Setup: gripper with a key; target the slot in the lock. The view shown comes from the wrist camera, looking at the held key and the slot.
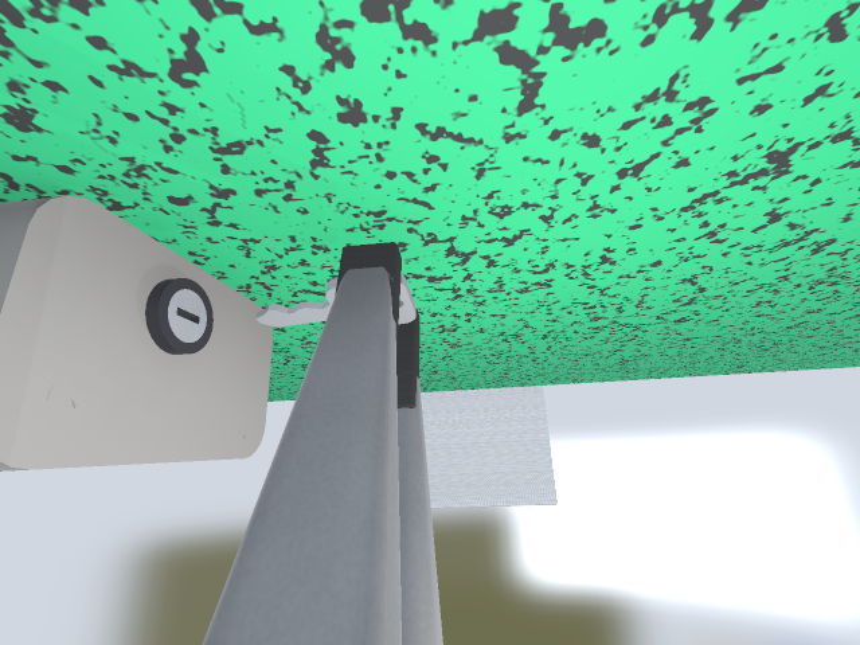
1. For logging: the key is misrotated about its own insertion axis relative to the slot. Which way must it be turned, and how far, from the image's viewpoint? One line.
counterclockwise 13 degrees

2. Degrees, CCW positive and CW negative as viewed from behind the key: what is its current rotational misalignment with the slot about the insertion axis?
-13°
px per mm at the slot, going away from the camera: 2.7
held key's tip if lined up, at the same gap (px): x=254, y=310
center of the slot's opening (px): x=188, y=316

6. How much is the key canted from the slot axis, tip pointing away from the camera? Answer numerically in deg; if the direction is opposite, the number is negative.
1

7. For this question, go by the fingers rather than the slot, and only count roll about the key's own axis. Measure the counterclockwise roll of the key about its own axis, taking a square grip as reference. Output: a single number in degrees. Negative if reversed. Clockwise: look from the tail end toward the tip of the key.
0
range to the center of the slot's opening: 12.5 cm

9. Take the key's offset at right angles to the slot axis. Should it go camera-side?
Yes.
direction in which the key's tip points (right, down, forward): [-0.99, 0.13, 0.11]
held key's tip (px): x=259, y=317
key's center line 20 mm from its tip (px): x=330, y=308

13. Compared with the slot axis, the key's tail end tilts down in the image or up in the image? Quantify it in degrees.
3 deg up

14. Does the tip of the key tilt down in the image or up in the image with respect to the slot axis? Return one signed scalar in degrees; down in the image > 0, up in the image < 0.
3
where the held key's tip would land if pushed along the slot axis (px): x=193, y=323
